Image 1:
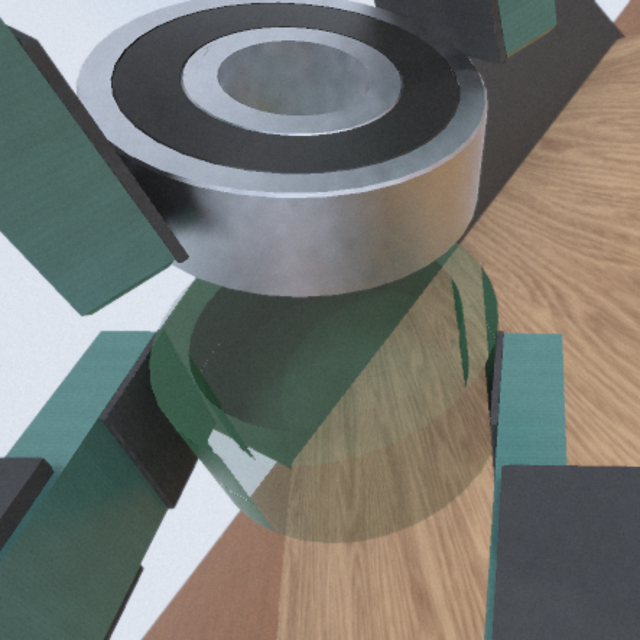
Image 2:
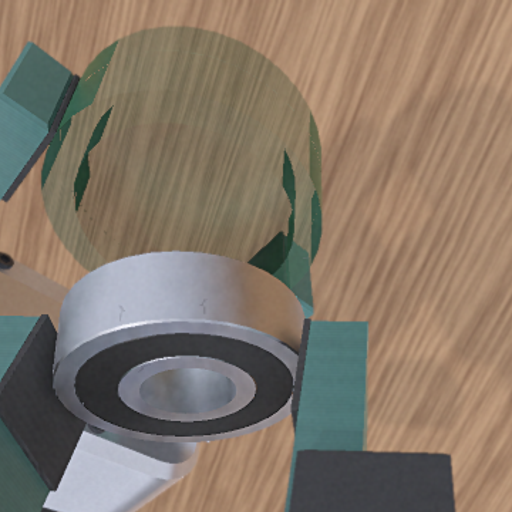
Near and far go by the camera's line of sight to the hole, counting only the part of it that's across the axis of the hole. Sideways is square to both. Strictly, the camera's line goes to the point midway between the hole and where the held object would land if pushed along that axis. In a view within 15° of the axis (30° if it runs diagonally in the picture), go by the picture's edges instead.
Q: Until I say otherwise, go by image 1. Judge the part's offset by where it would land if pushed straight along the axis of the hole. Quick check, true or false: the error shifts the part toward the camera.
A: True

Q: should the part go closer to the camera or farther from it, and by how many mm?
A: farther from the camera, 2.3 mm

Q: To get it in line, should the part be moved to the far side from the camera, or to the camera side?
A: To the far side from the camera, 2.3 mm.

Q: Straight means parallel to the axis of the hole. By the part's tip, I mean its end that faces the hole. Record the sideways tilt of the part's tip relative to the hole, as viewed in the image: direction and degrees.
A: Left, 8°

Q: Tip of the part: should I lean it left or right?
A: Right.

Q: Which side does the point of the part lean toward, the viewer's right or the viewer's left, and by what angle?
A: The viewer's left, 8°

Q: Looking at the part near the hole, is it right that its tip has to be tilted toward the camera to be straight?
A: Yes

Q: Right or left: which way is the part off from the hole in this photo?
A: It's off to the right.

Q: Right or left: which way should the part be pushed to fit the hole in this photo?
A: It should be pushed to the left.
